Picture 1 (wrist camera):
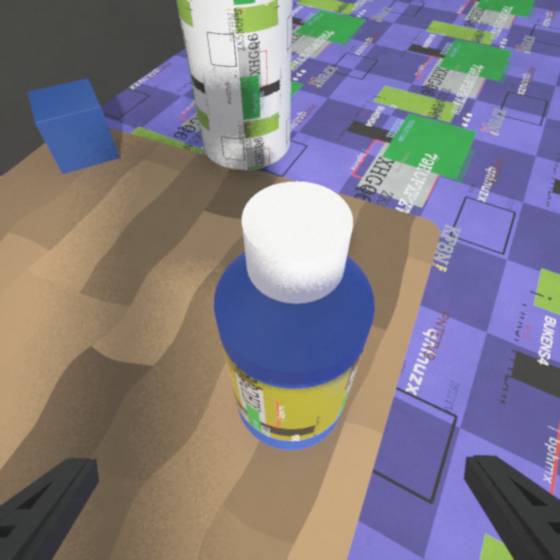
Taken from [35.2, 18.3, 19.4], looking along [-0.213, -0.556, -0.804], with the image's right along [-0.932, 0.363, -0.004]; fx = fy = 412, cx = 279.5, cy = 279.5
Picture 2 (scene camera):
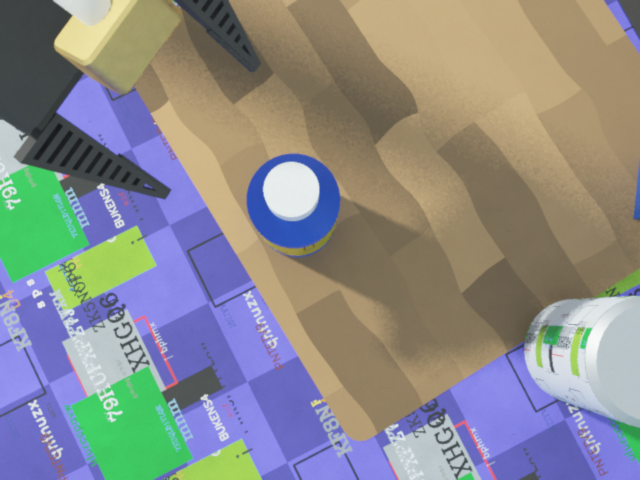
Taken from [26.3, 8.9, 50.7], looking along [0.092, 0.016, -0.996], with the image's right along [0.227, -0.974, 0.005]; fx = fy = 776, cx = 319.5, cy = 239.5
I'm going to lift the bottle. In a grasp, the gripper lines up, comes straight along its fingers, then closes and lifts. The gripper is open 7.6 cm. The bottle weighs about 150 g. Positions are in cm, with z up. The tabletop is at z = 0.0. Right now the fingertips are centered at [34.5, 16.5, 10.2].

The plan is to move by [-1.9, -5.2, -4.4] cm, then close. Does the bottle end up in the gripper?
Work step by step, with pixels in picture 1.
Open fingertips: [177, 336] and [380, 334]
Their height above the table: 5.8 cm
Way in: clear.
The fingers overlap it by 3.7 cm from their tips.
Width at the pads: 5.1 cm
Once gripped, the pads press on it head-on.
Weight: about 150 g
Center of mass: [292, 345]
The pads can hold that.
Answer: Yes.
